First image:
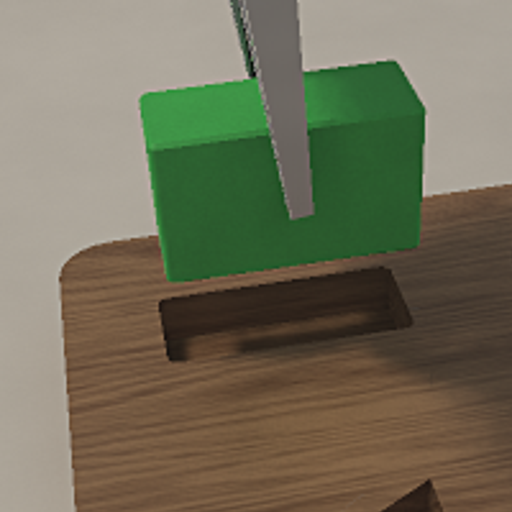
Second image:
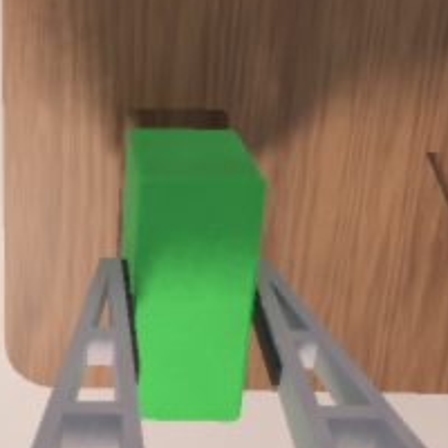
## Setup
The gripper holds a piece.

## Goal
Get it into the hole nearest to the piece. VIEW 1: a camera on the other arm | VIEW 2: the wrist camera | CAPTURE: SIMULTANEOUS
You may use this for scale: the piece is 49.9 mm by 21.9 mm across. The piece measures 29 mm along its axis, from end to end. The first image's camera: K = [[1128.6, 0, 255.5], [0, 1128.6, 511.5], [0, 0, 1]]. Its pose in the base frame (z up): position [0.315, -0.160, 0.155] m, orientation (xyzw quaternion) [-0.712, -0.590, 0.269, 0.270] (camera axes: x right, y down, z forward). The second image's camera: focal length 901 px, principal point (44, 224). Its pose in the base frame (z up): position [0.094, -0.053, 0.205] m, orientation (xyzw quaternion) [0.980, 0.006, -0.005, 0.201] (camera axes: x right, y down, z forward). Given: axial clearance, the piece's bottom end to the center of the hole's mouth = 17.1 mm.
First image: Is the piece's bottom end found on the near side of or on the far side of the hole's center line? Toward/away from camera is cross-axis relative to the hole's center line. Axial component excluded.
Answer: far side
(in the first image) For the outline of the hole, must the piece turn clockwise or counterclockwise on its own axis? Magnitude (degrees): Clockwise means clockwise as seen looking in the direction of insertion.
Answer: 0°
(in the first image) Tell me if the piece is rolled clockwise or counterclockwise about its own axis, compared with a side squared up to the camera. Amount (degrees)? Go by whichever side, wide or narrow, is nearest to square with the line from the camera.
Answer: counterclockwise, 9°
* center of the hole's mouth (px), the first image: (283, 312)
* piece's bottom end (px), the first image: (285, 238)
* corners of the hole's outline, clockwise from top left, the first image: (157, 299), (388, 265), (416, 326), (168, 364)
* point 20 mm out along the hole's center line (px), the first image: (278, 229)
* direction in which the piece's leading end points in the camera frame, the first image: [0.06, 0.70, 0.71]
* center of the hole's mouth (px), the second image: (168, 217)
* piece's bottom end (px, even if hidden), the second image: (174, 242)
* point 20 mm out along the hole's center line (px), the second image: (179, 255)
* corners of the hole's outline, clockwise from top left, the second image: (122, 108), (229, 109), (210, 317), (113, 315)
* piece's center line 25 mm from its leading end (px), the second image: (190, 298)
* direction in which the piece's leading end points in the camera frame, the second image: [0.01, -0.39, 0.92]
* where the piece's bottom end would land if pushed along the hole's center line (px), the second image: (165, 211)
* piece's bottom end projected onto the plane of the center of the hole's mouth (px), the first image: (289, 309)
